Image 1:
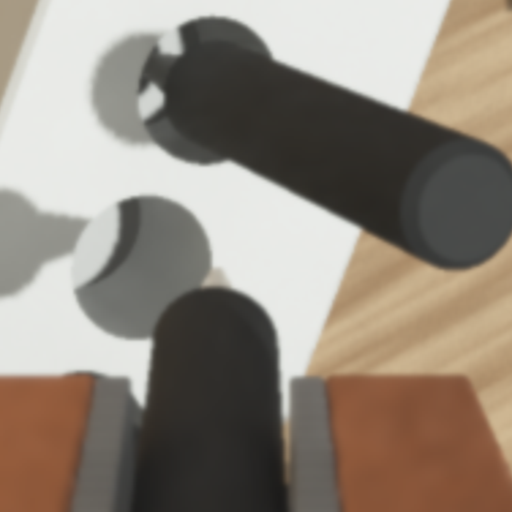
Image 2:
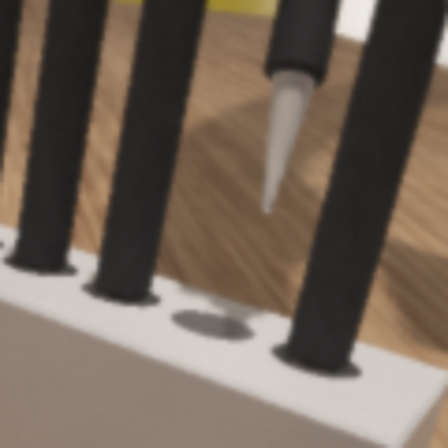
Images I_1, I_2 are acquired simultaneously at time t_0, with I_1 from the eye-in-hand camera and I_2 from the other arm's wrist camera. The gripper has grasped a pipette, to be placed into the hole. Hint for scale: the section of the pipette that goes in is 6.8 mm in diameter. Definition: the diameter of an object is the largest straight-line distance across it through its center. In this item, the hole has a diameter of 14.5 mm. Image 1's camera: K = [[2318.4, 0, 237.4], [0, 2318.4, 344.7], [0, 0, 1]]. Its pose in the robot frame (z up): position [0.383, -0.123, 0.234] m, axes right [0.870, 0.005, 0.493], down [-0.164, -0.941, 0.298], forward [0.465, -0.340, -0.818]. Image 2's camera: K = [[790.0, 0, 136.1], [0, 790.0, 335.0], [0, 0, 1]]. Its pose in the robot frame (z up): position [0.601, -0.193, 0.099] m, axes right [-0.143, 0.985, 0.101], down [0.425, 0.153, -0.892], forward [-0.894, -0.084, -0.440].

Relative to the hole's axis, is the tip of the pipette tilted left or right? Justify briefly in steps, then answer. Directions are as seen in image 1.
Tip at [217, 273]
50 mm back along its center line: [211, 466]
If it were straight, that would be at [478, 441]
The difference has a component of 247.5 px left
At about 13.5 px/mm, that's 247.5 / 13.5 = 18.3 mm
Its back end leans asin(18.3 / 50) = 21° that way, so its tip points right
Answer: right

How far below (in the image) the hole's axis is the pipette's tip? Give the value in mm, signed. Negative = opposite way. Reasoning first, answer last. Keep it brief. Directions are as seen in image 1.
Tip at [217, 273], hole at [142, 268]
Gap along the axis ≈ 20.2 mm
Pushed straight in, it lands at [142, 225]
Its miss has a component of 43.1 px up in the image
Scale that way ≈ 10.1 px/mm
Offset = 43.1 / 10.1 = 4.3 mm
Answer: -4.3

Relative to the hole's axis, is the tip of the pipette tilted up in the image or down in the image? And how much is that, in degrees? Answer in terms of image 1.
up, 1 degree

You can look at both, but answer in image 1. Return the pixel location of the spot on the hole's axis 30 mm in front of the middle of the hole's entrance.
[259, 349]

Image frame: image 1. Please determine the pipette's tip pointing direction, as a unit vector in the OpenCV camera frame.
[0.00, -0.29, 0.96]

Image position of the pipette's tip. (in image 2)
[266, 211]

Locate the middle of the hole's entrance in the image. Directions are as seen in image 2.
[212, 325]

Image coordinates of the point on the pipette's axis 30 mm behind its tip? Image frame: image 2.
[304, 29]

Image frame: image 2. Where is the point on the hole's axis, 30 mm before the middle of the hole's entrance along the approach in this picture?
[253, 143]

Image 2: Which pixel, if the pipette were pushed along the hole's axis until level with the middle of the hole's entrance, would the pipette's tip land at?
[237, 330]
